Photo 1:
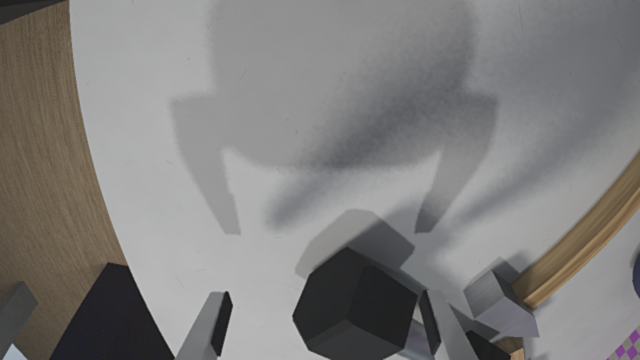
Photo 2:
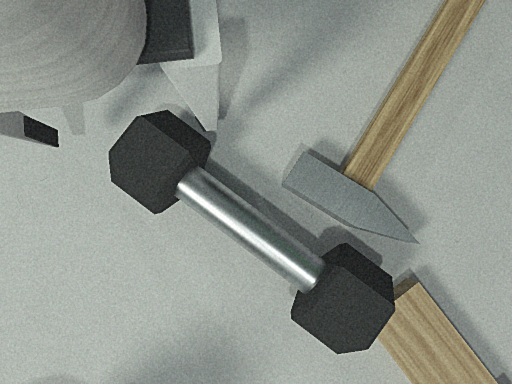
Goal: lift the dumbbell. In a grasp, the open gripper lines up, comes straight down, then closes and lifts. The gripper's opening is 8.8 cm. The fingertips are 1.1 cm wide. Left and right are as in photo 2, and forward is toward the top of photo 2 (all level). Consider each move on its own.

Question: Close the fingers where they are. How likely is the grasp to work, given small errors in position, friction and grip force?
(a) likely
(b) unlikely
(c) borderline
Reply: b

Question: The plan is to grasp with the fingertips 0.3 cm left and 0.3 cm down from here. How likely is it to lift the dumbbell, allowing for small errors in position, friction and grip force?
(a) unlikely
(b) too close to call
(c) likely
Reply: a
